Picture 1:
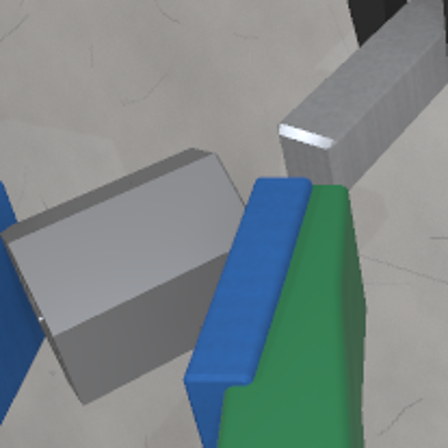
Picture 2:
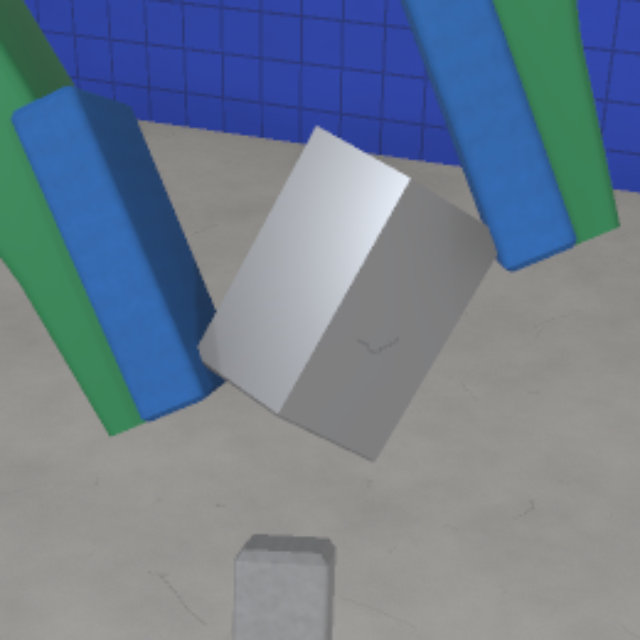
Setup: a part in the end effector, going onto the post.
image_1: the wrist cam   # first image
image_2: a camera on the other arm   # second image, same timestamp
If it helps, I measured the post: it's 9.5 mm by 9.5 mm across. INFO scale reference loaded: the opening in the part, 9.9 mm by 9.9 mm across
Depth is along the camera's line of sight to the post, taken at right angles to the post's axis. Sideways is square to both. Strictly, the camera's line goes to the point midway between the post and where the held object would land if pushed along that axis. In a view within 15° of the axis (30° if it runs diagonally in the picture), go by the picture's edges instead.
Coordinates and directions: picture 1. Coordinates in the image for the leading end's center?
(236,223)
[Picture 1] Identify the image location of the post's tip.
(307,164)
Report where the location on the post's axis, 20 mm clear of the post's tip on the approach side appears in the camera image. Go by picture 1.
(207,264)
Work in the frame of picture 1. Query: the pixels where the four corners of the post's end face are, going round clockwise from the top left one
(277,132), (328,148), (336,195), (287,179)
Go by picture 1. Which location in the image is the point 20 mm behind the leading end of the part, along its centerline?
(70,302)
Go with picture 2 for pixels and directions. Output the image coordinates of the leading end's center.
(289,404)
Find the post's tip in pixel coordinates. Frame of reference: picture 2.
(286,543)
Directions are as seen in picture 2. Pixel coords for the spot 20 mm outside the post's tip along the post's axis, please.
(292,343)
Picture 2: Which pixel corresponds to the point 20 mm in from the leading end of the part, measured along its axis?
(394,219)
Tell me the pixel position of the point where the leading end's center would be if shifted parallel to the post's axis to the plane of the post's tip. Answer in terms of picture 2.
(285,547)
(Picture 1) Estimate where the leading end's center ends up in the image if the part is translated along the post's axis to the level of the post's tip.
(305,154)
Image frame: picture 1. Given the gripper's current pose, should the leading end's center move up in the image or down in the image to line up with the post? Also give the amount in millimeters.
down, 1.1 mm
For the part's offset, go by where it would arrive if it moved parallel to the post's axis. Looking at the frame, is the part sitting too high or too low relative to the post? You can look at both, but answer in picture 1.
Too high
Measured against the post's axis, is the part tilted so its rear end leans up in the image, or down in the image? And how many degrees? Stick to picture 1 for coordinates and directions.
up, 20°
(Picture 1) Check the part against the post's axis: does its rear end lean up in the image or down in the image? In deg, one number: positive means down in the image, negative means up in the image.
-20
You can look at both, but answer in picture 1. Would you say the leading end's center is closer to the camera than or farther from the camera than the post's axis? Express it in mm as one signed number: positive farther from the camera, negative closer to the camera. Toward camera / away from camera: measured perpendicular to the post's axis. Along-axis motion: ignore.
-1.2
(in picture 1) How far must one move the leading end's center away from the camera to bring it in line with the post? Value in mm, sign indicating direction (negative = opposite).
1.2
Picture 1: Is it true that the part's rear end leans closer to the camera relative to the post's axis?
no
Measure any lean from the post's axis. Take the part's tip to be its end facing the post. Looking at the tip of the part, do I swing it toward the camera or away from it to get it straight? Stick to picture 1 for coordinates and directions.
Away
